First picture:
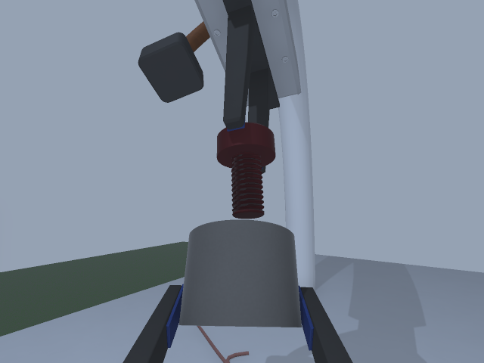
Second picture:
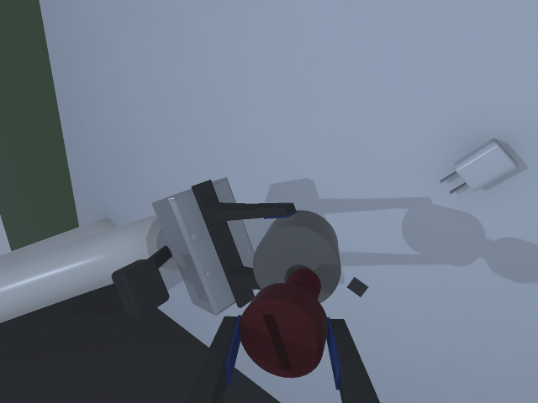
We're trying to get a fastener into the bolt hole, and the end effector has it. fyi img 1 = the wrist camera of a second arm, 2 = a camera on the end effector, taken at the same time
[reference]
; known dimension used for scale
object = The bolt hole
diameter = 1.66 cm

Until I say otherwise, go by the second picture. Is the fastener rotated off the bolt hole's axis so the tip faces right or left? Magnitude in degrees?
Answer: 8 degrees right
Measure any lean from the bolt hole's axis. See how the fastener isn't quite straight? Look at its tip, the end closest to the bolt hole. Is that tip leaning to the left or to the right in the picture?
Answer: Right
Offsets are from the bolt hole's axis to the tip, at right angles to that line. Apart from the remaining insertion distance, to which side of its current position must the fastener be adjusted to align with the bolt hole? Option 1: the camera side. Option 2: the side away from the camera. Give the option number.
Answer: 2
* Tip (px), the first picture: (248, 215)
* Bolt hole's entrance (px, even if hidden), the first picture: (256, 237)
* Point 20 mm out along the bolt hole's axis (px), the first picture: (255, 196)
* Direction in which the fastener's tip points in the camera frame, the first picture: [0.03, 0.94, -0.35]
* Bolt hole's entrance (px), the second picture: (300, 279)
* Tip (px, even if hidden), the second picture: (305, 283)
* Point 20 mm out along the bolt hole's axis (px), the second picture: (296, 300)
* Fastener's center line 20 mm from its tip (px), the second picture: (294, 305)
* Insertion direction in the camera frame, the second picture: [0.18, -0.21, 0.96]
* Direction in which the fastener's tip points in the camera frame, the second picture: [0.33, -0.21, 0.92]
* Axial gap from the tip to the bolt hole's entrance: 1.22 cm
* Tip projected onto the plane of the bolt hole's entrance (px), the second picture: (306, 271)
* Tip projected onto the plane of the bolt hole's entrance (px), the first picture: (248, 240)
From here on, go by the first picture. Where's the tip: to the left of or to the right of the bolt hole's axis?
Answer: Left
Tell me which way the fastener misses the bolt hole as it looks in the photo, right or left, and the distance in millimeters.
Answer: Left, 3.6 millimeters
